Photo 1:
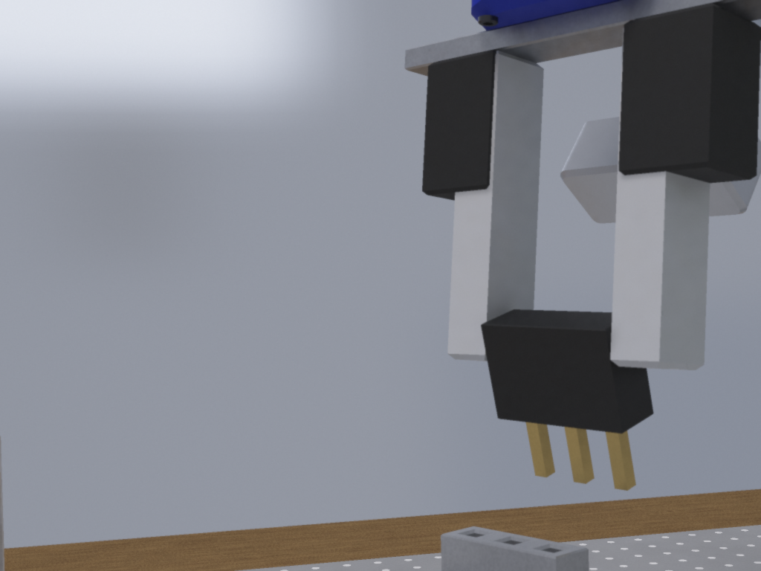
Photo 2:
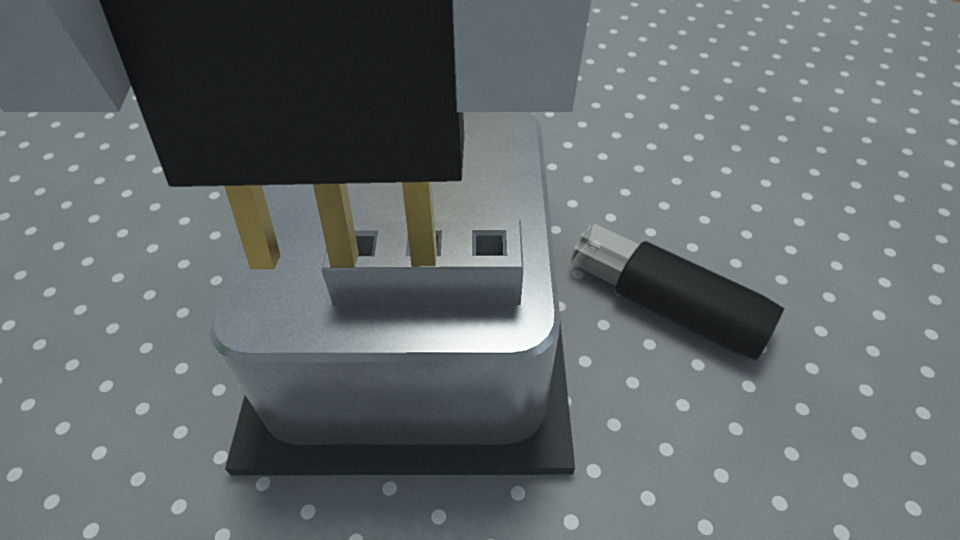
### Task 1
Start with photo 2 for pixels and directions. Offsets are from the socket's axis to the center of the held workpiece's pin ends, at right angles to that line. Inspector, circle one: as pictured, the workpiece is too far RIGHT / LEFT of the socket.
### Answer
Left

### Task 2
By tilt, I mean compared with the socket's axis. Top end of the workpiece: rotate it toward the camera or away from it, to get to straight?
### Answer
Toward

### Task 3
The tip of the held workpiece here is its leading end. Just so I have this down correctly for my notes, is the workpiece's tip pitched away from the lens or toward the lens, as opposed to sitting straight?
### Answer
Toward

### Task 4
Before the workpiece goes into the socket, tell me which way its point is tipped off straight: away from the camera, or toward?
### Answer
Toward

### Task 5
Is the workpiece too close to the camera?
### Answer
Yes.
